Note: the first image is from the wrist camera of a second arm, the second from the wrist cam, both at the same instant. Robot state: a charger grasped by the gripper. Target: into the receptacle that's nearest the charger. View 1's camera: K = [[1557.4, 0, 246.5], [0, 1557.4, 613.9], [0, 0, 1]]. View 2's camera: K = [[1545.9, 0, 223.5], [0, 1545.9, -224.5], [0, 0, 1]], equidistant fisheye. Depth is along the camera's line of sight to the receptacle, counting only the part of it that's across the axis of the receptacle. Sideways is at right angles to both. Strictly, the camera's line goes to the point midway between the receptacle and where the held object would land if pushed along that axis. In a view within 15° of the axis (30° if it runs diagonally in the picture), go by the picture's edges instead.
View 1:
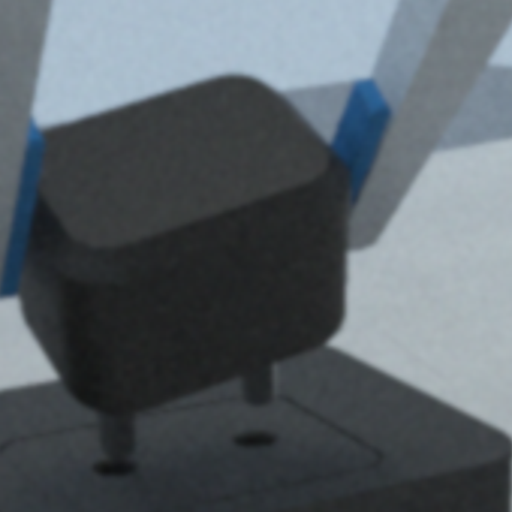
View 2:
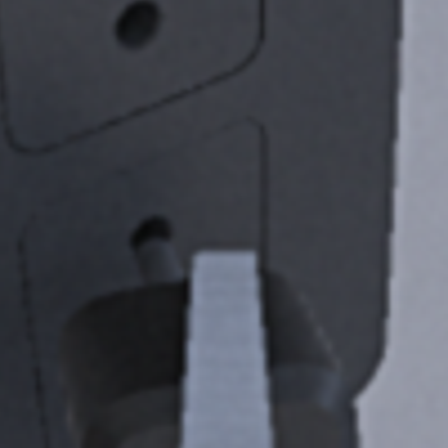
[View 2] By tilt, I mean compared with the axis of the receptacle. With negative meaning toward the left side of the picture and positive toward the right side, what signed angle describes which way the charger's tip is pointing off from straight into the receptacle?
+15°
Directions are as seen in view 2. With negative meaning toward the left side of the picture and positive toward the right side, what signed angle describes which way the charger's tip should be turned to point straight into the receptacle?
-15°
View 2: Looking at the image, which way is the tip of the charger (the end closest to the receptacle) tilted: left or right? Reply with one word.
right
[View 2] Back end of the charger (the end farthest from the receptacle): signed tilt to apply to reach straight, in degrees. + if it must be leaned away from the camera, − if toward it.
22°
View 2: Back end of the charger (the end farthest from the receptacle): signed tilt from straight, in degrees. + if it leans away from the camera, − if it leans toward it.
-22°
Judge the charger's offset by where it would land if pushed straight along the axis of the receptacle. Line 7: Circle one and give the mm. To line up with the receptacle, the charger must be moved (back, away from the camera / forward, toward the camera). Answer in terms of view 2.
Back, away from the camera, 1.0 mm
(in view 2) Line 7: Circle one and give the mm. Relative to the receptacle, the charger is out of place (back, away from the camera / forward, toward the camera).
Forward, toward the camera, 1.0 mm
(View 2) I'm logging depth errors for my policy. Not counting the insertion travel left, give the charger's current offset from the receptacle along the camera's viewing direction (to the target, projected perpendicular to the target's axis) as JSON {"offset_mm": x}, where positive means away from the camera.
{"offset_mm": -1.0}
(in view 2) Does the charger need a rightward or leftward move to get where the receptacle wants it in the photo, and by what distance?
Rightward, 1.4 mm
